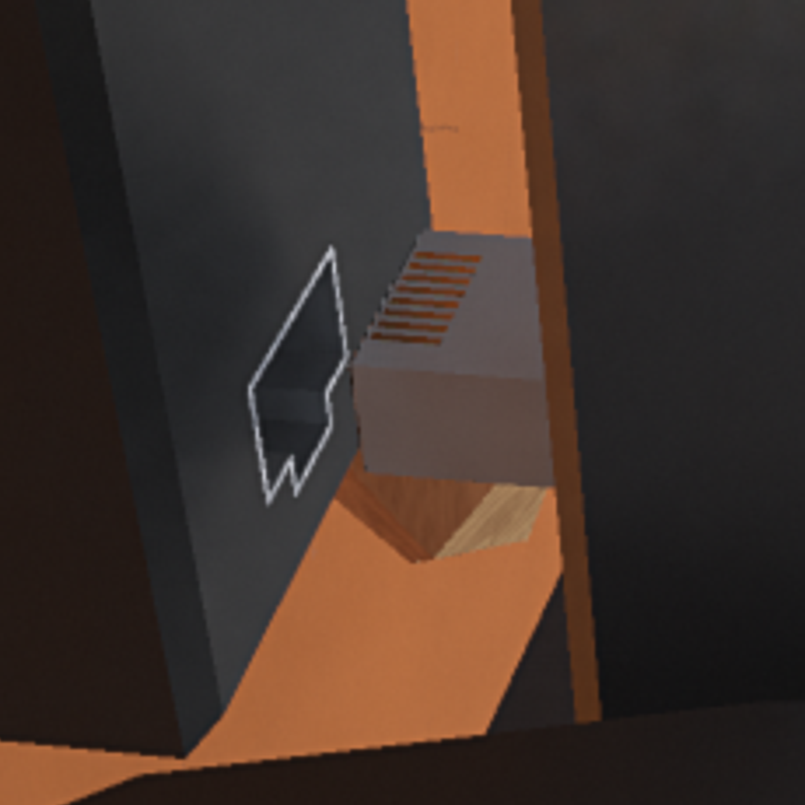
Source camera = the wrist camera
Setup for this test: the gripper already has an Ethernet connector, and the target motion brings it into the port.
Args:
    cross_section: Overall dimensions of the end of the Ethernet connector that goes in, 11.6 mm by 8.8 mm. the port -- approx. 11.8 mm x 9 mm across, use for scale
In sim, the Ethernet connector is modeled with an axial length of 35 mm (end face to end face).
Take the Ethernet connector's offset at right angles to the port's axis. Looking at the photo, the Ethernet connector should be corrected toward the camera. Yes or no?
No
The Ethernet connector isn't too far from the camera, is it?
No, it isn't.
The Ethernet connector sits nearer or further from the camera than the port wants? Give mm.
Nearer, 5 mm.
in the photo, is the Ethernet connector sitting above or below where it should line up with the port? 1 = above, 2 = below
1
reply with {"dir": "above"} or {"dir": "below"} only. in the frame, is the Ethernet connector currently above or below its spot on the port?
{"dir": "above"}
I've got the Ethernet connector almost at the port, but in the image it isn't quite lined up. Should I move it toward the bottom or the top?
bottom
